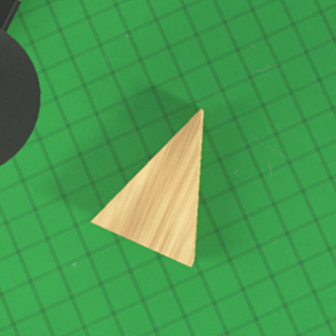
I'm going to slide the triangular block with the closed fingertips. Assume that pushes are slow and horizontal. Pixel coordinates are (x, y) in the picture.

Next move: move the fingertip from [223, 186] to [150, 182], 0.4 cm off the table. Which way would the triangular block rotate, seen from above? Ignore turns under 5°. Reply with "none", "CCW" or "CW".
CCW

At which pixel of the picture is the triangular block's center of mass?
[163, 197]

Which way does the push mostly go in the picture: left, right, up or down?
left
